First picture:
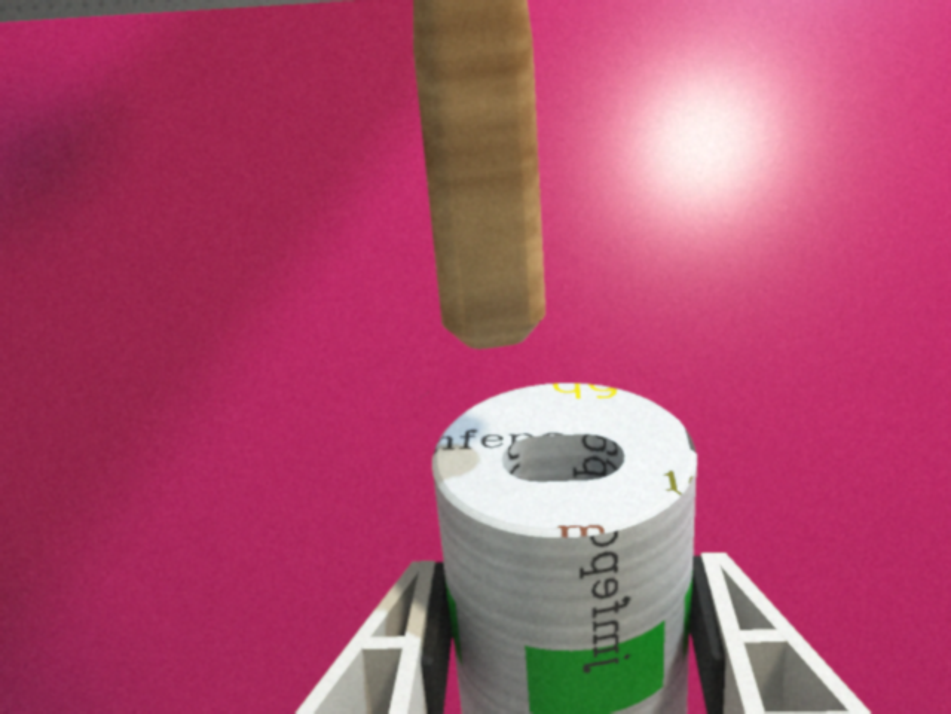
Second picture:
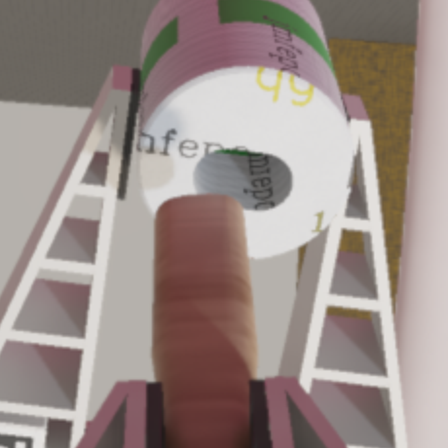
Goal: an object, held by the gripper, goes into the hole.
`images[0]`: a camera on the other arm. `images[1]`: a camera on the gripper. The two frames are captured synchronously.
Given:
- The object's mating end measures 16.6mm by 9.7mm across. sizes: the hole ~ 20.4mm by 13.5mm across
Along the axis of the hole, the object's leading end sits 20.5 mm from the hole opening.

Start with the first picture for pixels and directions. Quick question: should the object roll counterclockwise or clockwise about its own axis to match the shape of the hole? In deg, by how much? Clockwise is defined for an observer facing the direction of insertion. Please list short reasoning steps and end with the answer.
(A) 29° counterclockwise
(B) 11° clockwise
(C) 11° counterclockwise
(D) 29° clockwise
Across its leading end, its midline runs from [465, 342] to [525, 334]
Matched to the hole, that would run from [464, 340] to [526, 337]
So it's rolled about 11° counterclockwise
=> B
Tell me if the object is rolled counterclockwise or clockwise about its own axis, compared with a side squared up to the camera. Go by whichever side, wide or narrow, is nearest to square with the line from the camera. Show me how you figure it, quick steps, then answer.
Across its leading end, its midline runs from [465, 342] to [525, 334]
Square to the camera, that would run from [464, 340] to [526, 336]
So it's rolled about 7° counterclockwise
=> Counterclockwise
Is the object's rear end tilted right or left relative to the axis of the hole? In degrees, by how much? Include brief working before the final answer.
Leading end at [495, 338]
30 mm back along its center line: [481, 156]
If it were straight, that would be at [481, 156]
The difference has a component of 0.0 px right
At about 6.89 px/mm, that's 0.0 / 6.89 = 0.0 mm
Its rear end leans asin(0.0 / 30) = 0° that way
=> 0°
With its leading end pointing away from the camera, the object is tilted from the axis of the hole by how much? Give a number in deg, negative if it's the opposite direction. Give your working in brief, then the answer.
If it were straight, the object would be seen about 62° from end-on
It's seen about 62° from end-on
Its rear end leans 62 - 62 = 0°
=> 0
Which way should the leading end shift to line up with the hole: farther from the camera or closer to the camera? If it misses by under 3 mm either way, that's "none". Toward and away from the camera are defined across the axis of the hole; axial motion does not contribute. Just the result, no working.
Closer
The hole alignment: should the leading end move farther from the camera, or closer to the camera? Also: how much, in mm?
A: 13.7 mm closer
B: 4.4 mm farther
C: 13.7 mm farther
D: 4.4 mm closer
D
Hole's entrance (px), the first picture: [562, 457]
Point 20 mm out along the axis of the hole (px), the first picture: [558, 351]
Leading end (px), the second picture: [198, 207]
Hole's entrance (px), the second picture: [242, 180]
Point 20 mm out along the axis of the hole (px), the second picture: [248, 231]
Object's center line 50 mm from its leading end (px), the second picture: [205, 371]
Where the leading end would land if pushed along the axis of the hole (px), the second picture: [197, 156]
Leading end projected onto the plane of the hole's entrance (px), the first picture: [503, 445]
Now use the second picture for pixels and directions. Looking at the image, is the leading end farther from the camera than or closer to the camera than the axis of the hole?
Closer
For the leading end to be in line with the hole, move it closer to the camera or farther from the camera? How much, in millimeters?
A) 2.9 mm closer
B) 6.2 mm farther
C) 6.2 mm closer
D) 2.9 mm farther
B
